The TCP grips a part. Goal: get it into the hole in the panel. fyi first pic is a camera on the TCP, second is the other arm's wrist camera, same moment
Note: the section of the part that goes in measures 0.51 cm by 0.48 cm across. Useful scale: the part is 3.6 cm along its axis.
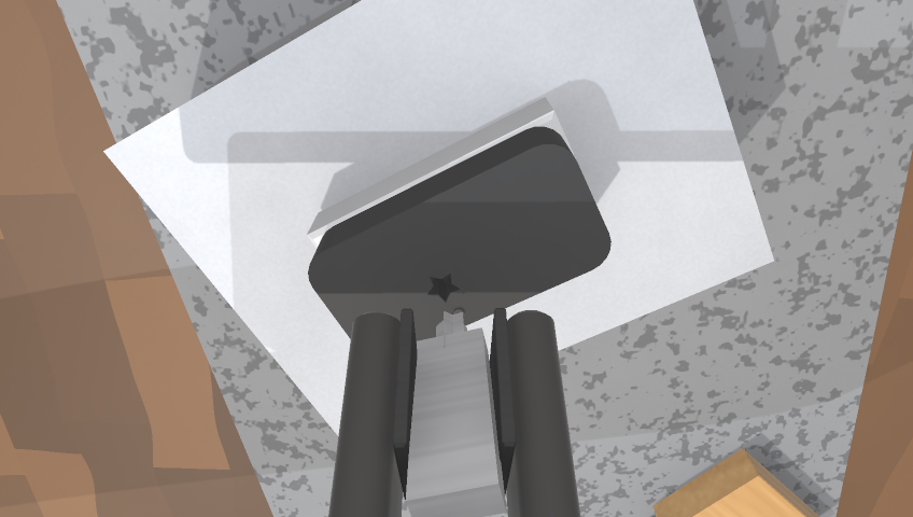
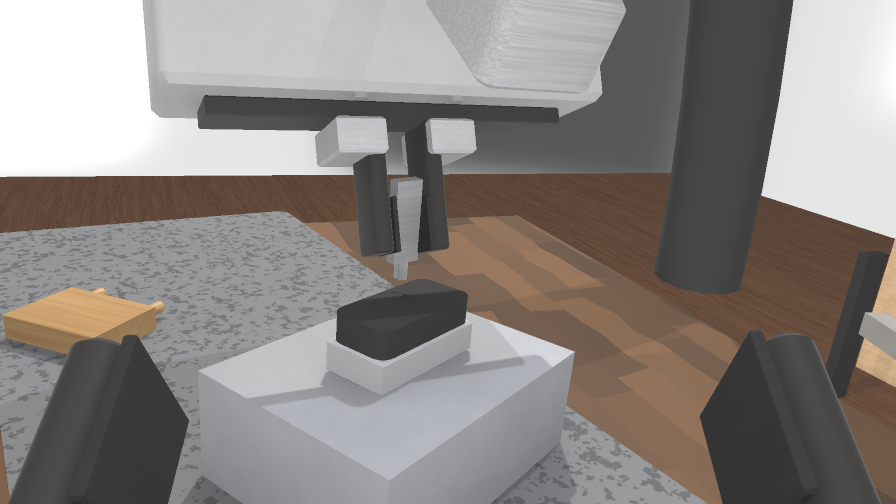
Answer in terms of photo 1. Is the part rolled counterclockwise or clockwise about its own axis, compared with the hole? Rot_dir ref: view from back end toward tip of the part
clockwise

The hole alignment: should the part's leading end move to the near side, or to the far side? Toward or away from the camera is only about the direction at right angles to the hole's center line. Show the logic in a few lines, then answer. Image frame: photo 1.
Photo 1: tip at (452, 322), hole at (442, 287)
Photo 2: tip at (400, 278), hole at (407, 296)
Let g be the gap along the axis, d the offset away from photo 1's camera, and s the offset to the right in photo 1
s ≈ 1.6 mm
In photo 1 it looks 5.6 mm out along the axis: 0.51 g + 0.86 d - 0.01 s = 5.6
In photo 2 it looks 6.3 mm out along the axis: 0.93 g + 0.35 d - 0.15 s = 6.3
Solving: g = 5.9 mm, d = 3.0 mm
=> near side

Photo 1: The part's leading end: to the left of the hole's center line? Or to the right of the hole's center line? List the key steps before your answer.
Tip at (452, 322), hole at (442, 287)
Gap along the axis ≈ 5.9 mm
Pushed straight in, it lands at (452, 302)
Its miss has a component of 9.4 px right
Scale that way ≈ 5.84 px/mm
Offset = 9.4 / 5.84 = 1.6 mm
=> right

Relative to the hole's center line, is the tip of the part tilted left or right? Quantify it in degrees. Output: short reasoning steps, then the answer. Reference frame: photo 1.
Tip at (452, 322)
30 mm back along its center line: (455, 464)
If it were straight, that would be at (452, 465)
The difference has a component of 3.3 px right
At about 8.52 px/mm, that's 3.3 / 8.52 = 0.4 mm
Its back end leans asin(0.4 / 30) = 1° that way, so its tip points left
=> left, 1°
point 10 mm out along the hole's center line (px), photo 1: (441, 320)
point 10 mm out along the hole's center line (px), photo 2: (409, 270)
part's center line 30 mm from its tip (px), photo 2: (405, 196)
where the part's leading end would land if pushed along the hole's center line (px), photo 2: (399, 293)
